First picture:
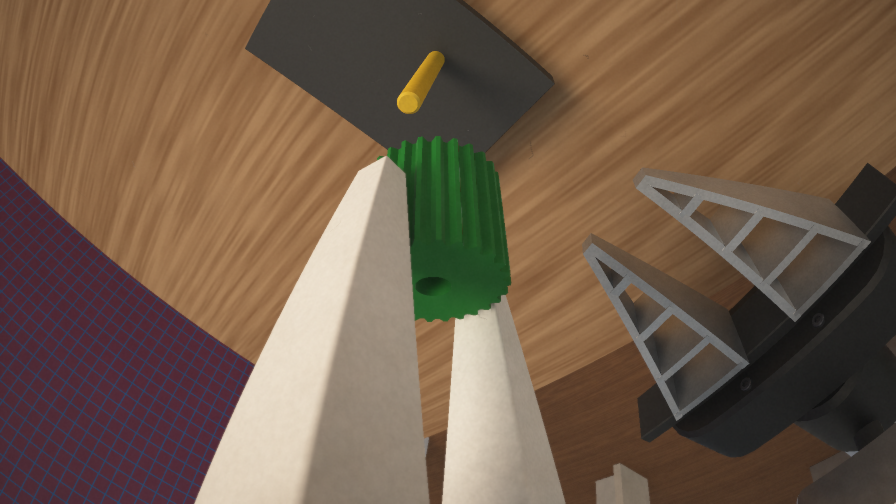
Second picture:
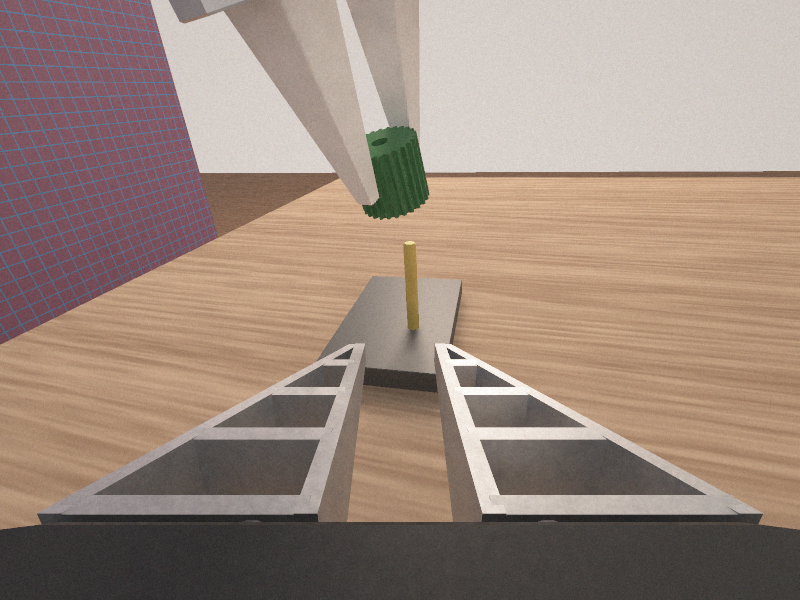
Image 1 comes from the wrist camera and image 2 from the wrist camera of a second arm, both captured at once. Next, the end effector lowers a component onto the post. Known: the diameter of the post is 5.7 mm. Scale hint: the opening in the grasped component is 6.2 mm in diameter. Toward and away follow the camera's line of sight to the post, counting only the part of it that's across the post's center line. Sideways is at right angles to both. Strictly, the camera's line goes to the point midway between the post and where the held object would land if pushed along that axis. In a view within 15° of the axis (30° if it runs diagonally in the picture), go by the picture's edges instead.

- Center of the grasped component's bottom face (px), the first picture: (433, 186)
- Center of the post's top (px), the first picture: (408, 103)
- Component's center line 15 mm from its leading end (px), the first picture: (433, 247)
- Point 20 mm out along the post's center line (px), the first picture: (387, 137)
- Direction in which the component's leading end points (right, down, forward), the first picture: [-0.01, -0.82, 0.58]
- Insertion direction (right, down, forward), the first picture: [0.13, -0.62, 0.77]
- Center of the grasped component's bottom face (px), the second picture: (396, 200)
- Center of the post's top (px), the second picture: (409, 242)
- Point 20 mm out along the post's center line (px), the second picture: (407, 197)
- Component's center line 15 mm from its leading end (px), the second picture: (386, 164)
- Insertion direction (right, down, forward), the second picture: [0.06, 0.88, 0.47]
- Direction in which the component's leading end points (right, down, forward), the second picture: [0.24, 0.71, 0.66]
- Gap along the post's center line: 21.9 mm
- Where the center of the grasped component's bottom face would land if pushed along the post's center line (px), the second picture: (399, 253)
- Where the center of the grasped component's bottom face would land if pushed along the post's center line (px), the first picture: (447, 141)
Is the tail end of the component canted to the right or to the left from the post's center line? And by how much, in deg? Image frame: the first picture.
13 deg right
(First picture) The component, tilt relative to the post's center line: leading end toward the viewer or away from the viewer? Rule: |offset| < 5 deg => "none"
Toward
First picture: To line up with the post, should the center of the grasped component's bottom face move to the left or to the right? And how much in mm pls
12.1 mm left
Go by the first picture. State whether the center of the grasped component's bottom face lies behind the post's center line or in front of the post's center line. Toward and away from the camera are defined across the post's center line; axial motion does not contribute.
Behind
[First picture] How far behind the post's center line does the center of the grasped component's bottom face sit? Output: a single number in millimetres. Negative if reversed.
5.1
